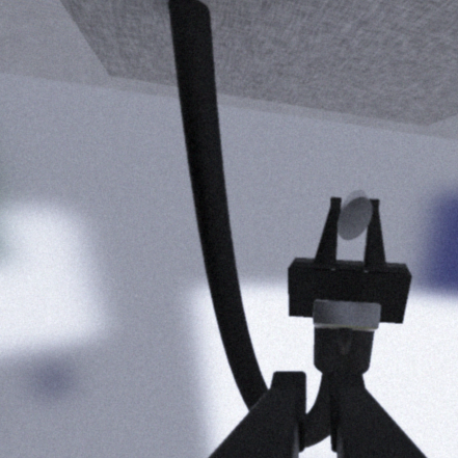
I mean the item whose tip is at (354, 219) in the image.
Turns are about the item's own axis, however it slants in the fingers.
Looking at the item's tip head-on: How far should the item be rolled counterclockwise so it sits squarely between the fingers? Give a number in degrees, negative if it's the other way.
30

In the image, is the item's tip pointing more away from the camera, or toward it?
toward

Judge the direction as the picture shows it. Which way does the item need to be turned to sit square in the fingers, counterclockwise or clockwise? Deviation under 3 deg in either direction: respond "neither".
counterclockwise

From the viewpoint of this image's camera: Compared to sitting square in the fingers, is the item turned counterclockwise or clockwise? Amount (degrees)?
30 deg clockwise
